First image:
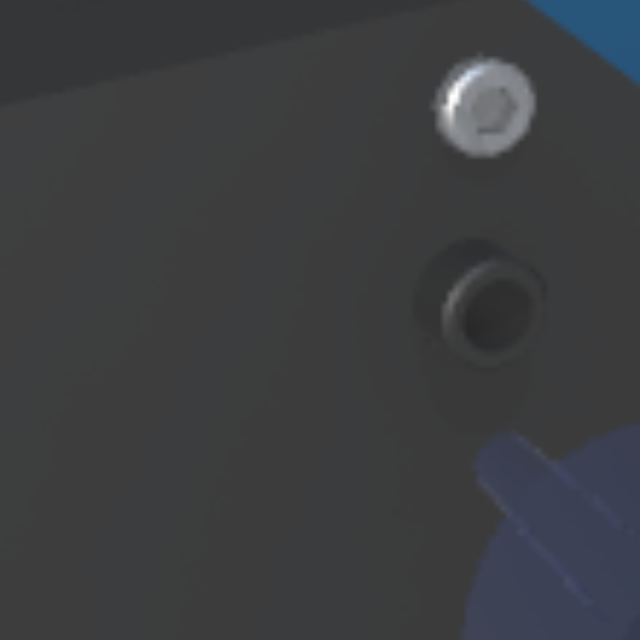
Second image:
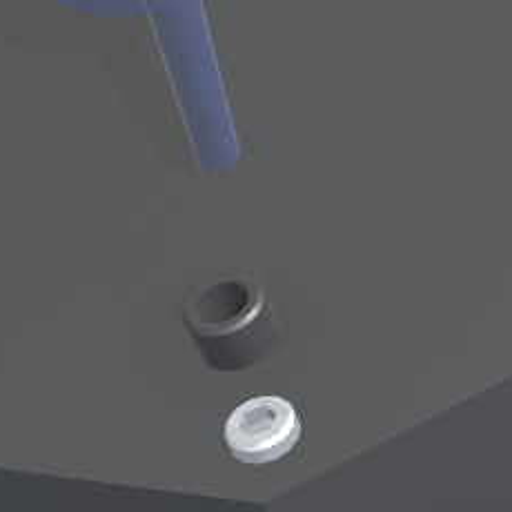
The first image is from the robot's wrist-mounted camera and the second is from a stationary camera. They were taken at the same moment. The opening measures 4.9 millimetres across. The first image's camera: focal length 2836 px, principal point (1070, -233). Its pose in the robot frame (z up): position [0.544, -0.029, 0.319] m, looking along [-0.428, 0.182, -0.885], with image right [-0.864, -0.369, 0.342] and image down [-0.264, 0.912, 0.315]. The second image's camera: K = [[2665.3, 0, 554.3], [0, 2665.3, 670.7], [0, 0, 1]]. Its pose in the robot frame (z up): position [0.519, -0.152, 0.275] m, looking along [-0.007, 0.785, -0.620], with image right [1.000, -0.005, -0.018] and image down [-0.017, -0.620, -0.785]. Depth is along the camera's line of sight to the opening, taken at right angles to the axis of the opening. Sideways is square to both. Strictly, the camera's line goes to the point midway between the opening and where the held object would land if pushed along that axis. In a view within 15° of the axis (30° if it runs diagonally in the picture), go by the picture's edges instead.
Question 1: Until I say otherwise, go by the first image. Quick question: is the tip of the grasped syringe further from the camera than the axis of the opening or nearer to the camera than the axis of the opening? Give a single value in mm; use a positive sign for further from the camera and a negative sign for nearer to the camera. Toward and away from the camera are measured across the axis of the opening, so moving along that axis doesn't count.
-0.3
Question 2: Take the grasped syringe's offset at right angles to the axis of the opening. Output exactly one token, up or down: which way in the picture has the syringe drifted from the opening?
down
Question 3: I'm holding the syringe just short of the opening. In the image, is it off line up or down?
down
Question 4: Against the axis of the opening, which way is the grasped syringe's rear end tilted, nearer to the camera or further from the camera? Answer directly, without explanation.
Nearer
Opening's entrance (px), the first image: (498, 316)
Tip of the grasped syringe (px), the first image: (503, 462)
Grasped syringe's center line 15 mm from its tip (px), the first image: (594, 551)
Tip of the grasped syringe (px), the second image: (218, 156)
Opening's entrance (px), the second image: (222, 302)
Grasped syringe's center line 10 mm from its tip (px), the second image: (191, 63)
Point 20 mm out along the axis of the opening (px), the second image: (137, 128)
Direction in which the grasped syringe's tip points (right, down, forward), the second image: [0.13, 0.61, 0.78]
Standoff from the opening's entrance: 10.6 mm
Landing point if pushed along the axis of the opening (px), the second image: (260, 246)
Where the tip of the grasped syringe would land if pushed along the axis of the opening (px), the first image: (428, 404)
